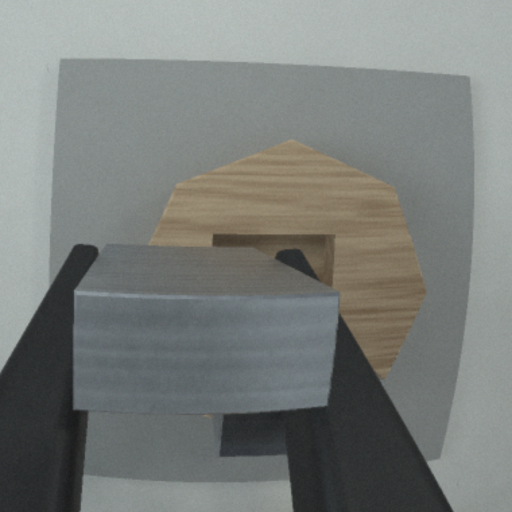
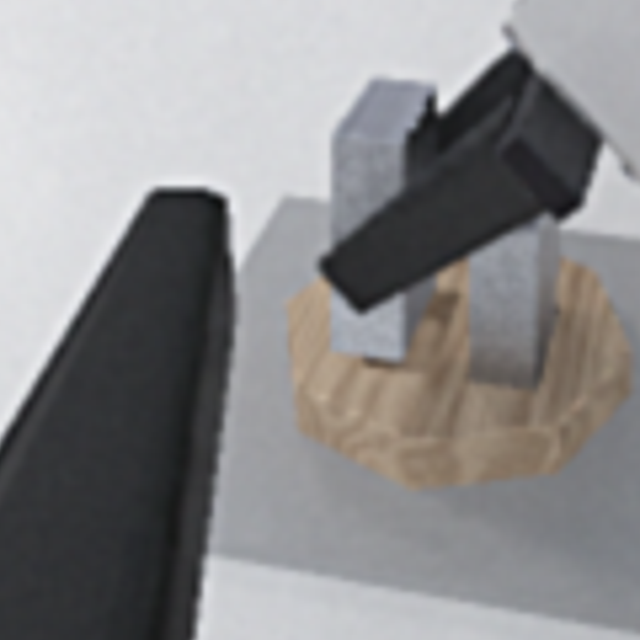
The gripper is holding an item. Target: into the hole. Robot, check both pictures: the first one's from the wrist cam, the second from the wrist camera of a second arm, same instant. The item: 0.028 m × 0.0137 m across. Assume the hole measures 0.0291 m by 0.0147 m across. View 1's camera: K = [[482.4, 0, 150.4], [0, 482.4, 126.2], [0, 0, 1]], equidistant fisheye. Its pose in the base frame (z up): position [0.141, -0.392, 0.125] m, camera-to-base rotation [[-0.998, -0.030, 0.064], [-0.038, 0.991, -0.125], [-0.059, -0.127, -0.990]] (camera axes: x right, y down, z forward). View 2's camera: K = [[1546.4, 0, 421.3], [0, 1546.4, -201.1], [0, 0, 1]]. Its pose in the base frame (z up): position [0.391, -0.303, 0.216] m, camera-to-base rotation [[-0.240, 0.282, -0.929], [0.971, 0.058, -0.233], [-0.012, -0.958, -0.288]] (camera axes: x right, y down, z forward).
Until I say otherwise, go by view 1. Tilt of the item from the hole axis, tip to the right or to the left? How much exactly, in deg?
Left, 4.2 deg
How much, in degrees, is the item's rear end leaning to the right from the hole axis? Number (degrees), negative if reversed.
4.2
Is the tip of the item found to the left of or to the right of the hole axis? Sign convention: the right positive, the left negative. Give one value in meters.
-0.022
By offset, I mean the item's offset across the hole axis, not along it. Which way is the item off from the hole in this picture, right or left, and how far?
Left, 22 mm
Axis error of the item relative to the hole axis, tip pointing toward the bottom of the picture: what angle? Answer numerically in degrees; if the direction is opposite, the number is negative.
0.1
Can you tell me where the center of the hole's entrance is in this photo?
(274, 266)
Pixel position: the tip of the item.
(178, 280)
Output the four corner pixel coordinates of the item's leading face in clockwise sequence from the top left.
(106, 243), (252, 246), (248, 314), (104, 312)
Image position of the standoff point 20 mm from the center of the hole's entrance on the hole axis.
(294, 282)
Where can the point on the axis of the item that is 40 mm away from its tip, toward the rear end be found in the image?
(204, 346)
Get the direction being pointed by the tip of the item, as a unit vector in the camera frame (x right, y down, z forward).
[-0.01, 0.13, 0.99]
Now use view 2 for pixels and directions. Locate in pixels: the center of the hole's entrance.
(413, 327)
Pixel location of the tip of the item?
(386, 317)
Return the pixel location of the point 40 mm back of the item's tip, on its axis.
(386, 127)
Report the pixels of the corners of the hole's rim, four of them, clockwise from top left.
(397, 283), (462, 292), (431, 375), (360, 365)
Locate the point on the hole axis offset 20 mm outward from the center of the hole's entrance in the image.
(412, 245)
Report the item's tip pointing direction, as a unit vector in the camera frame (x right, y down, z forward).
[0.00, 0.98, 0.22]
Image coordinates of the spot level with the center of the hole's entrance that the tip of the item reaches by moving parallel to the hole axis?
(388, 394)
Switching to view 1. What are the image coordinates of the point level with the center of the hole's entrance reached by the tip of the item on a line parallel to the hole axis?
(179, 266)
